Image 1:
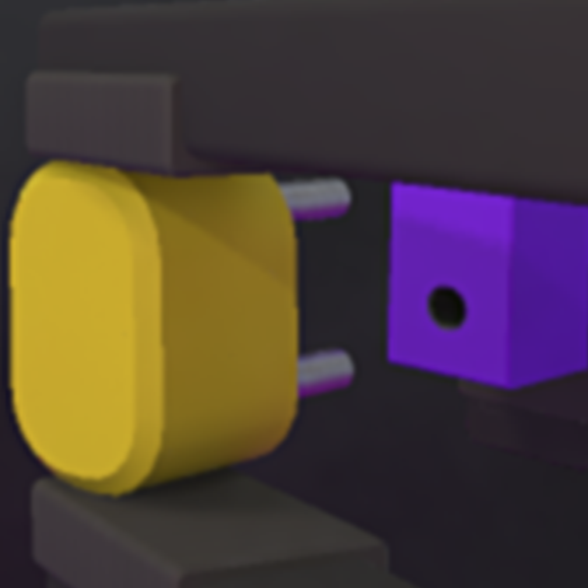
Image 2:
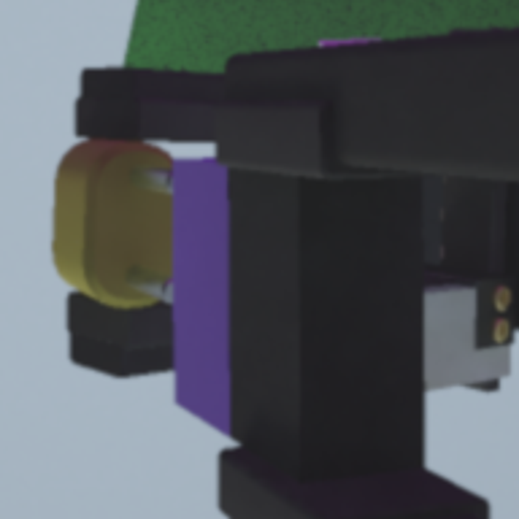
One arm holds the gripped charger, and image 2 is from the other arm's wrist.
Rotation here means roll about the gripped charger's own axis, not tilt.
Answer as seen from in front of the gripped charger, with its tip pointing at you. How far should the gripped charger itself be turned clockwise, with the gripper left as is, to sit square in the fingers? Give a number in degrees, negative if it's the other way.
0
